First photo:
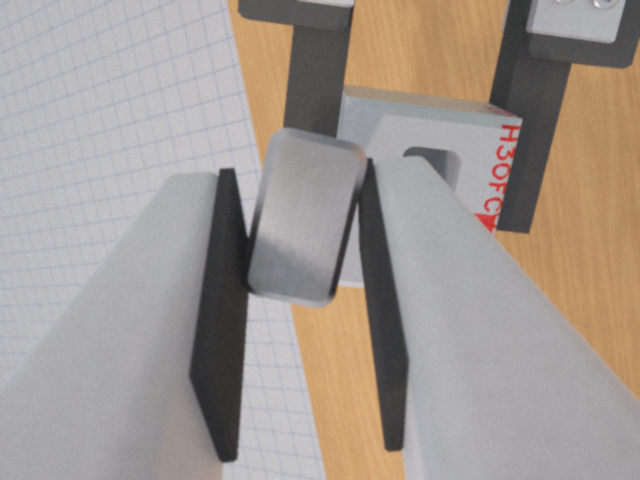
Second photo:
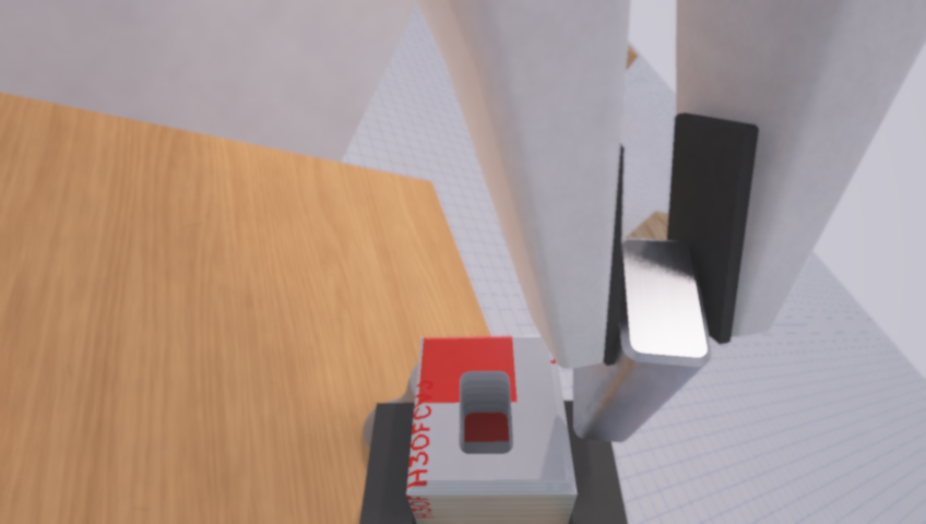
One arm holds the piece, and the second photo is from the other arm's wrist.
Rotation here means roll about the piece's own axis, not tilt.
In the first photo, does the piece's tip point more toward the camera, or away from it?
Away
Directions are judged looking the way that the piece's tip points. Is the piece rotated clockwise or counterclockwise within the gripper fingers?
Clockwise
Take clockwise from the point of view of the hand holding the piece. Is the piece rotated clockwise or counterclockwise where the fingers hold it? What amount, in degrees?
17 deg clockwise
